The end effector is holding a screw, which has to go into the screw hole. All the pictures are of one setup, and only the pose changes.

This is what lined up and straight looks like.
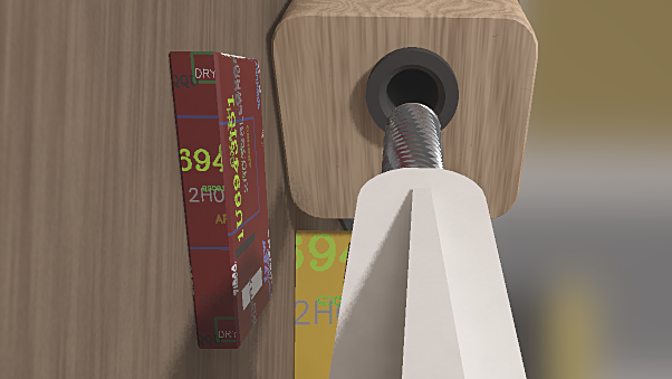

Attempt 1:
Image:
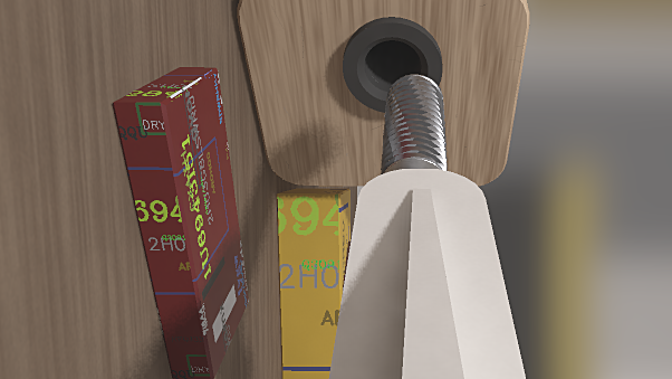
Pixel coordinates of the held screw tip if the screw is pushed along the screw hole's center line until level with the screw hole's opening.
[414, 70]

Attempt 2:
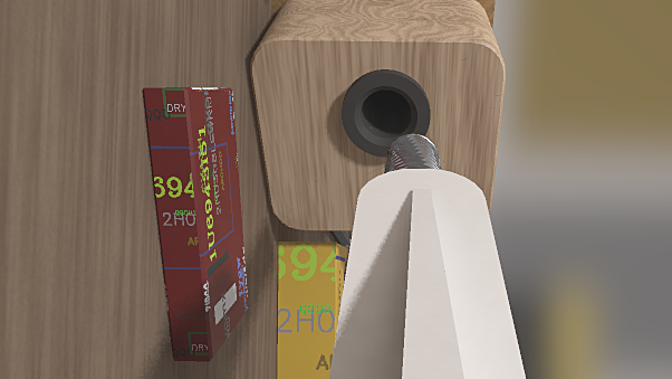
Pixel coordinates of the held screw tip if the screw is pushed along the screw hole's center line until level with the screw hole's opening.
[412, 120]

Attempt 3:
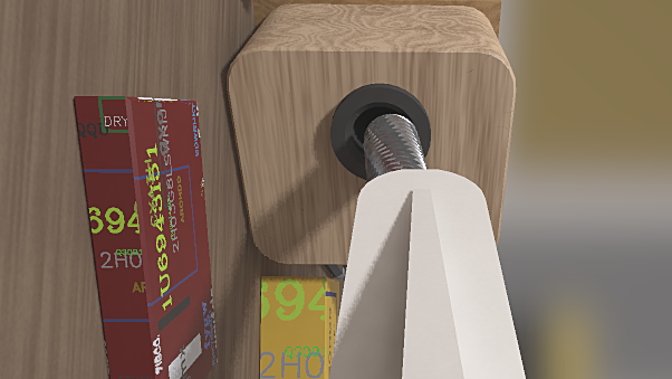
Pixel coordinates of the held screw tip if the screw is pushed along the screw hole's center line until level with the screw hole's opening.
[390, 136]

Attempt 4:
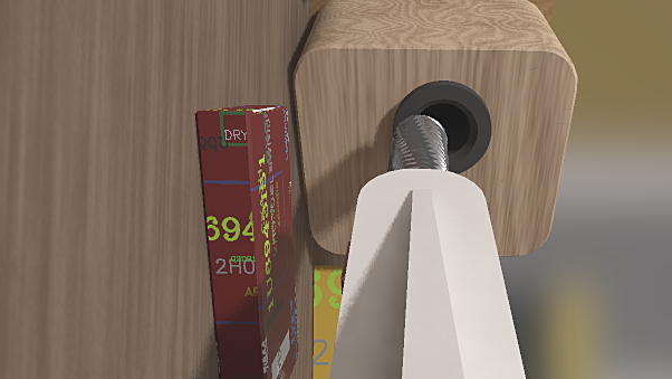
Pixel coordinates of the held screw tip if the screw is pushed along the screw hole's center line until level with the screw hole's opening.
[419, 132]

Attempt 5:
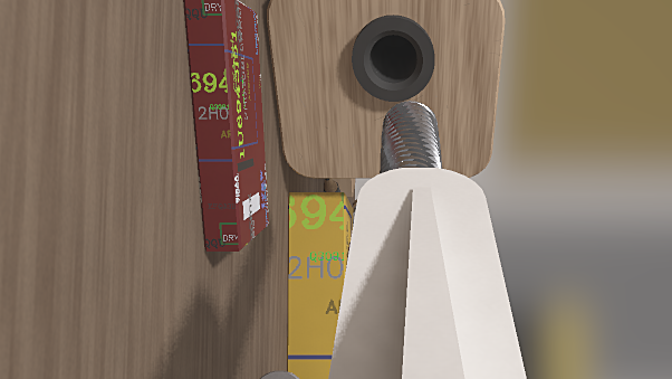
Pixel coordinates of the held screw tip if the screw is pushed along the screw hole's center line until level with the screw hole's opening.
[407, 68]
